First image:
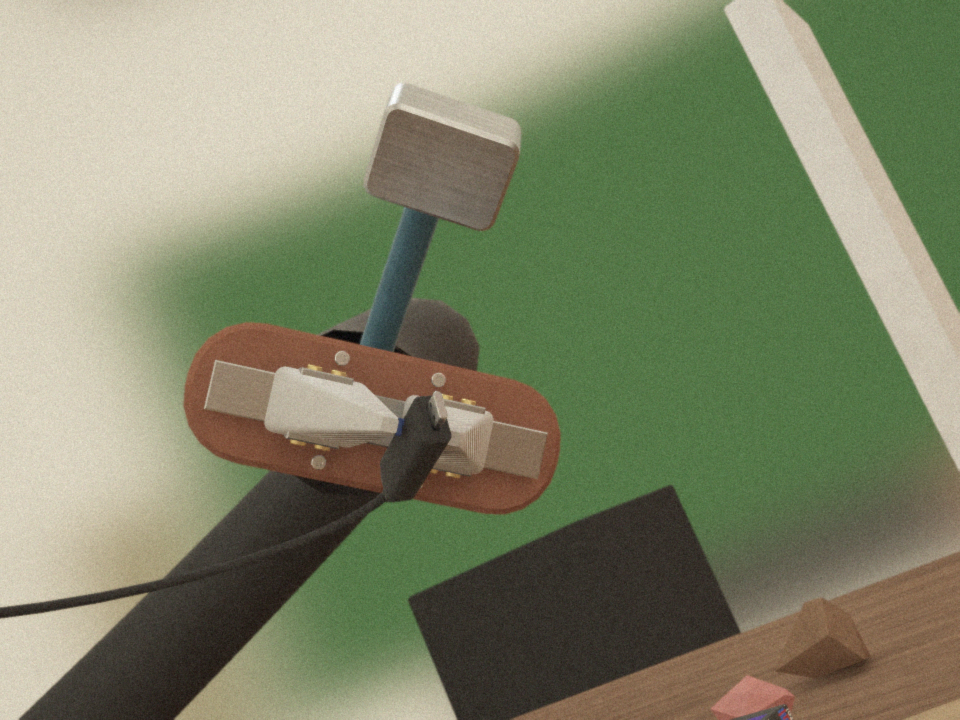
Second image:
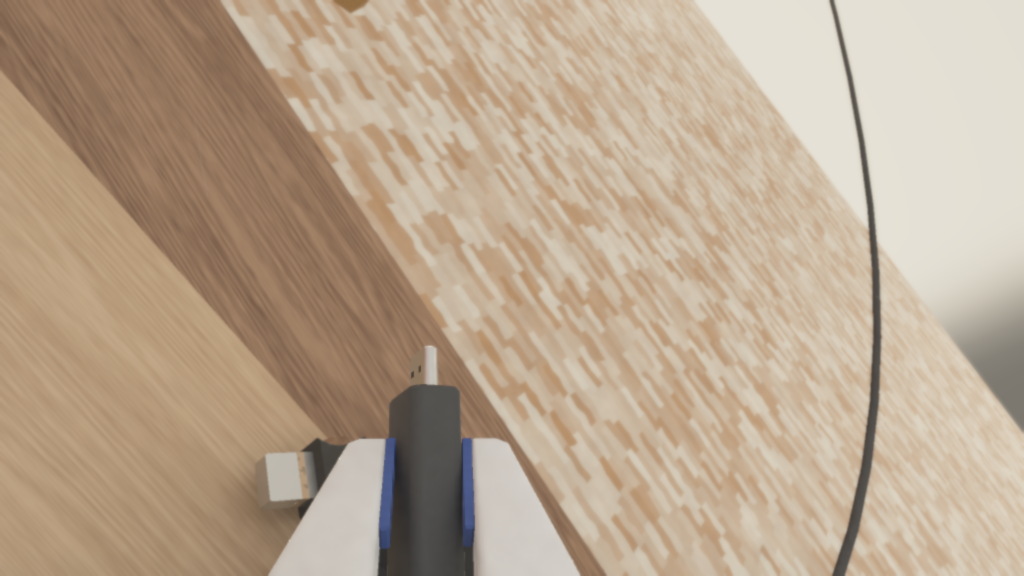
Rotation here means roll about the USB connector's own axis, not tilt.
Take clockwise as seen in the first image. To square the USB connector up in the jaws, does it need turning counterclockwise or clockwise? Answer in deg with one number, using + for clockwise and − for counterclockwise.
+19.4
